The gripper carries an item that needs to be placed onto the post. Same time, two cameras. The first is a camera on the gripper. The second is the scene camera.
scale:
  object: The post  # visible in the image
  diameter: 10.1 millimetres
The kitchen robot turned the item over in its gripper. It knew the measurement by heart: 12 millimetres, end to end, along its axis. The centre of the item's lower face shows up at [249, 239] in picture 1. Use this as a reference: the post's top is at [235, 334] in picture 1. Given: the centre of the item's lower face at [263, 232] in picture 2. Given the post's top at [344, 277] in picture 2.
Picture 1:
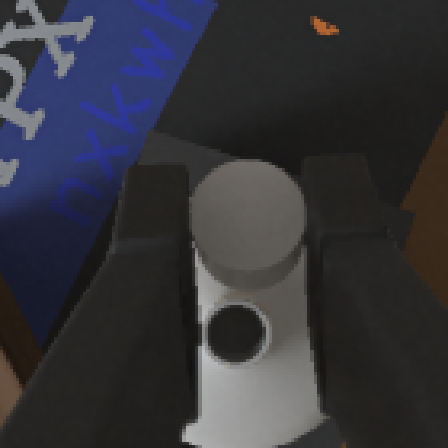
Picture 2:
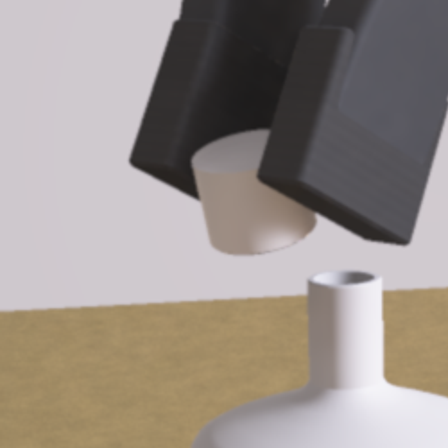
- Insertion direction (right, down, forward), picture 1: [0.00, 0.08, 1.00]
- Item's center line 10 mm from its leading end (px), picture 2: [249, 161]
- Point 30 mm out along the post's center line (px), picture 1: [232, 357]
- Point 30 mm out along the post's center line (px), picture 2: [340, 57]
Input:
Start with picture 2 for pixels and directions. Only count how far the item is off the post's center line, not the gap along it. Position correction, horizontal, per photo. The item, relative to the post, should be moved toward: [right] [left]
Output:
Right
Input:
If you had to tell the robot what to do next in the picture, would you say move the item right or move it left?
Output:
I'd say move it right.
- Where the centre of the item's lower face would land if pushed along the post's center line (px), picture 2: [265, 294]
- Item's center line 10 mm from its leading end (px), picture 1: [247, 218]
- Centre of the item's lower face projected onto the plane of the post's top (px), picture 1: [249, 239]
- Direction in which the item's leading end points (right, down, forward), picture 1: [0.03, 0.34, 0.94]
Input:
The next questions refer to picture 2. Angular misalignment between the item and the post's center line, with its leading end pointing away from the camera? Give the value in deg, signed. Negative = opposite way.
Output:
12
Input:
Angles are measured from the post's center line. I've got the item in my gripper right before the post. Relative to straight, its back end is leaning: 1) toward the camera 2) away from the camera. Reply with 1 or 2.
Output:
1
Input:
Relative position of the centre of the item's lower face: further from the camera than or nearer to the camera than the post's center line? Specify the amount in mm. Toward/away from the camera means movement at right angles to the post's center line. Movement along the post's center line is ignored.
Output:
8.3 mm nearer
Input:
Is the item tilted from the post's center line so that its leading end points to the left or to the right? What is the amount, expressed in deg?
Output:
9° right
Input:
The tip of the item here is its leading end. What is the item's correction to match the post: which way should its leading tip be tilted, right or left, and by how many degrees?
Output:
Left, 9 degrees
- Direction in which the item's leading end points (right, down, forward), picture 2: [0.15, 0.92, 0.36]
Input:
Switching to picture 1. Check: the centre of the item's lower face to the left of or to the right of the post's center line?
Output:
Right
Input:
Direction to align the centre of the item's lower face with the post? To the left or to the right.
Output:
Left
